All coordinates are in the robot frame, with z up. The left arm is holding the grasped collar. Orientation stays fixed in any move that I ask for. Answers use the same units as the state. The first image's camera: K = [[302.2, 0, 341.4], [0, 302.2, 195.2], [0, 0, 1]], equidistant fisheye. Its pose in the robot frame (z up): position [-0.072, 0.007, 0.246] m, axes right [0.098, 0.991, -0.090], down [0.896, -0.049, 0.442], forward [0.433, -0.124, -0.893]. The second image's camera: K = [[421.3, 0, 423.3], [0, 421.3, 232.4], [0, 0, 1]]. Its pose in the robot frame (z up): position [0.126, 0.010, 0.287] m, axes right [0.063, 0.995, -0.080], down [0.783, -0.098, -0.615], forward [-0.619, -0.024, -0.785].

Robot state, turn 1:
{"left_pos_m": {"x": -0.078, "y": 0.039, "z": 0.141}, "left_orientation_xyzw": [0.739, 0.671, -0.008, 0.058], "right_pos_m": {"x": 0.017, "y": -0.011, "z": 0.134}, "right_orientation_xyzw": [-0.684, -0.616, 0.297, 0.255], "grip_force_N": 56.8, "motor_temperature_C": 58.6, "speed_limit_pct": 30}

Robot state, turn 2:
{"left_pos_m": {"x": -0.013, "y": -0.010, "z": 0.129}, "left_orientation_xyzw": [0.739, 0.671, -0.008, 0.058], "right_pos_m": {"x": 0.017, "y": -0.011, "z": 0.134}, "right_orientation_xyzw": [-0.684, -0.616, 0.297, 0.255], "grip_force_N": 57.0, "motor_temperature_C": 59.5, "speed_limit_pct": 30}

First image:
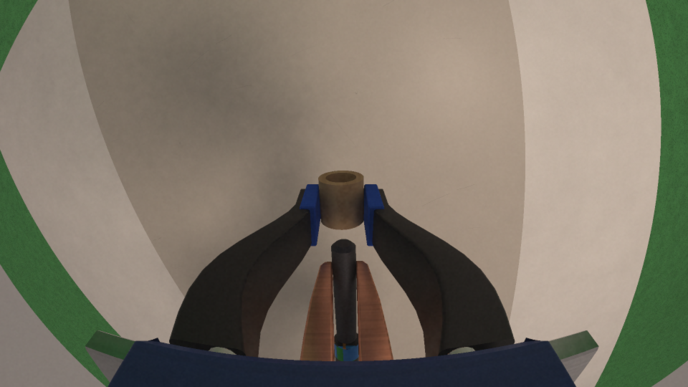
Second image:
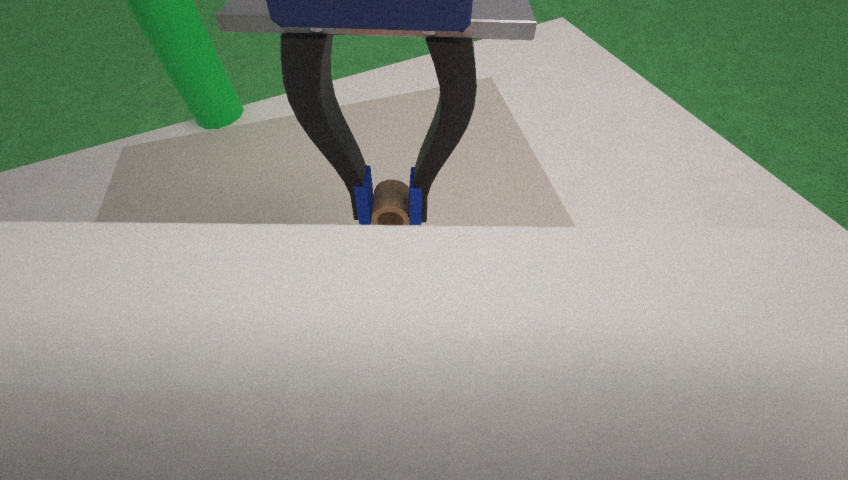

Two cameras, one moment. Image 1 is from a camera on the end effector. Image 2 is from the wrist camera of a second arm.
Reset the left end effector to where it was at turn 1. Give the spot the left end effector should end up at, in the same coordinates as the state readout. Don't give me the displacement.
{"x": -0.078, "y": 0.039, "z": 0.141}
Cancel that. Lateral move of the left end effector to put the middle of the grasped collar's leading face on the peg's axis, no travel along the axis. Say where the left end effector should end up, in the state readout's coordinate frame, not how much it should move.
{"x": -0.013, "y": -0.010, "z": 0.129}
